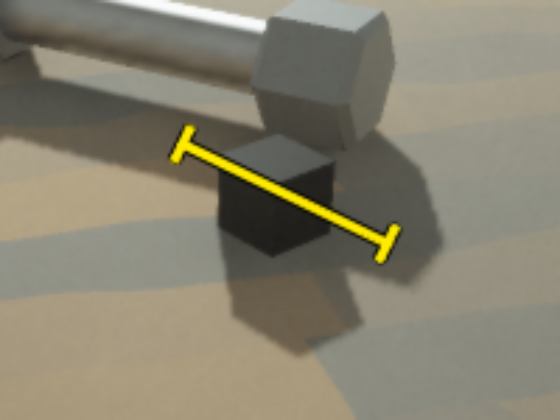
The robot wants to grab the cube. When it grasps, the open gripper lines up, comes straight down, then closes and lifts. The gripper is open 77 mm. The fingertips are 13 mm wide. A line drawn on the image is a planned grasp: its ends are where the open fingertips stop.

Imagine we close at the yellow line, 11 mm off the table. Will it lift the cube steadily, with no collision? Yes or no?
Yes
